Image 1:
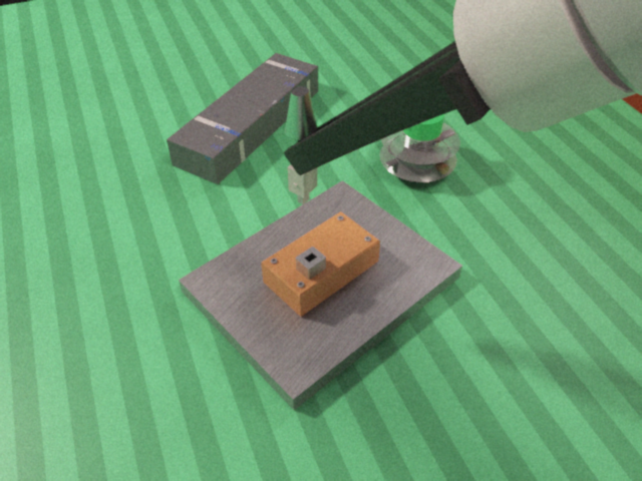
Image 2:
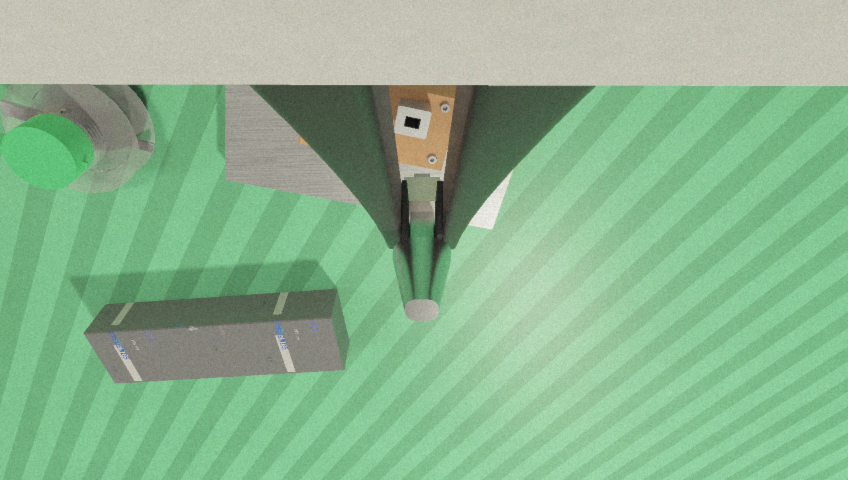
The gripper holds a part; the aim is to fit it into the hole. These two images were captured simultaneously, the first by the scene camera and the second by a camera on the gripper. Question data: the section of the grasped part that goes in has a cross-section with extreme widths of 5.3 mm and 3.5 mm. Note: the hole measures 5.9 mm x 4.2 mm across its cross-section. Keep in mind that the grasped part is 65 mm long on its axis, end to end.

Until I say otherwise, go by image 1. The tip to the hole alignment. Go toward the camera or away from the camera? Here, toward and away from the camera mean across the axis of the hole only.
away
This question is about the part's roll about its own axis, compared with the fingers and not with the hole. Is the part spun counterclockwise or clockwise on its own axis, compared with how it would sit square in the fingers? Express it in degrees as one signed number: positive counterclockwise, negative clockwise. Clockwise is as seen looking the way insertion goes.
0
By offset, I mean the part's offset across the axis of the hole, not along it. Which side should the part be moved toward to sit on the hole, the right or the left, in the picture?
right
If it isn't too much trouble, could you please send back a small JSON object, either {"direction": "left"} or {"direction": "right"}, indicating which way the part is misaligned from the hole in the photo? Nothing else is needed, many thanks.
{"direction": "left"}
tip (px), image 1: (303, 200)
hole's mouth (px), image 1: (310, 257)
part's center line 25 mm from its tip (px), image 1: (302, 162)
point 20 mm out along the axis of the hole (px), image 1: (310, 233)
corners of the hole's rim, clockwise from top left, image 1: (304, 258), (312, 252), (317, 256), (309, 262)
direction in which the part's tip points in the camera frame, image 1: [0.01, 0.69, 0.72]
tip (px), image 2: (422, 177)
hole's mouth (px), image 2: (412, 122)
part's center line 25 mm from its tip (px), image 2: (422, 217)
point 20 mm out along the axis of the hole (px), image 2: (411, 142)
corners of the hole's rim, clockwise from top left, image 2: (406, 116), (420, 119), (418, 128), (404, 126)
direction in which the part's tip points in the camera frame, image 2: [0.00, -0.56, 0.83]
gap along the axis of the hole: 46.7 mm
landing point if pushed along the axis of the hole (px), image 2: (422, 124)
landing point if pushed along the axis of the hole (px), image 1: (305, 261)
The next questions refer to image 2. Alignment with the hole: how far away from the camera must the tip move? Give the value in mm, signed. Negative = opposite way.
-0.6
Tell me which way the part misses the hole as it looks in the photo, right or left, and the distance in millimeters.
Right, 4.1 millimeters
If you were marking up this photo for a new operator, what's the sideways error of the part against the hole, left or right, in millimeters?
Right, 4.1 mm
